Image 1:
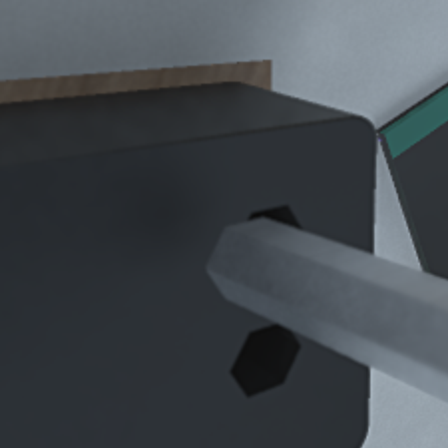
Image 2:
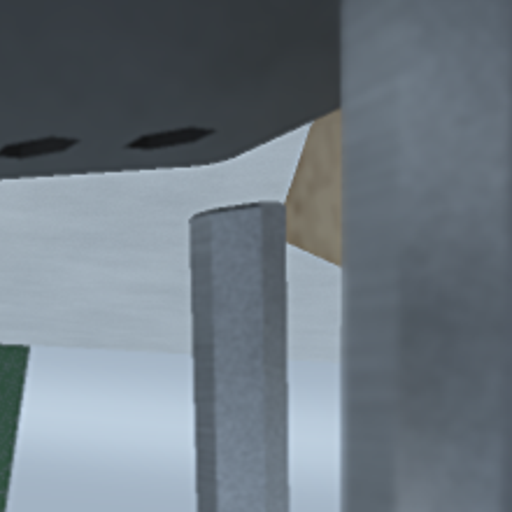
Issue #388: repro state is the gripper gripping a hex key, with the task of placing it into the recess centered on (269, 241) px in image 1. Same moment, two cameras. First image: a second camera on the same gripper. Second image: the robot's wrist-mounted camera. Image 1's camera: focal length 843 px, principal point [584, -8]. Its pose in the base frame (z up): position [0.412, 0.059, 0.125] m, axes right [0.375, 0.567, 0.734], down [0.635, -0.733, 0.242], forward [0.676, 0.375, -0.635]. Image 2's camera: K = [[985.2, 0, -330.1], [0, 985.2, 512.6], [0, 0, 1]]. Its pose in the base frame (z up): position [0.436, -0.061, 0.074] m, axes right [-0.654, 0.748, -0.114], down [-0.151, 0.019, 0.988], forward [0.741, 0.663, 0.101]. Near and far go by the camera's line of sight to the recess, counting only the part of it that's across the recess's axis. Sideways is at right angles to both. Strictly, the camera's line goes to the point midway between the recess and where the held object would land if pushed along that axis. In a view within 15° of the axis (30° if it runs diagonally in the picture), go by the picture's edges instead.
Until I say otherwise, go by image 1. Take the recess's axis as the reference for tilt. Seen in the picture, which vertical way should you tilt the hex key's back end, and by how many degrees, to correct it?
Down, 4°
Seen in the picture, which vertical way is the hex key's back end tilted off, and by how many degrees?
Up, 4°
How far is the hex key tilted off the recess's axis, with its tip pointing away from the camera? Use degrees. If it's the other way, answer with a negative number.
-1
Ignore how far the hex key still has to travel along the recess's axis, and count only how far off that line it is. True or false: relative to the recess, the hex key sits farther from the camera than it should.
False
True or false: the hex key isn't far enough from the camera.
True
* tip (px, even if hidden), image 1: [242, 256]
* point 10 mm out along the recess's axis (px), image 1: [312, 263]
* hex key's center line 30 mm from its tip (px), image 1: [426, 330]
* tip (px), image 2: [236, 207]
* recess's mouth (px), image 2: [169, 139]
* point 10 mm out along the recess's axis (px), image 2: [170, 229]
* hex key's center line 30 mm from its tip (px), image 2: [241, 489]
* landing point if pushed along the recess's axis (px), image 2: [235, 115]
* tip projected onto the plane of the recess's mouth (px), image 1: [202, 234]
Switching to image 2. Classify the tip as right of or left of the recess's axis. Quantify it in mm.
right, 6.3 mm
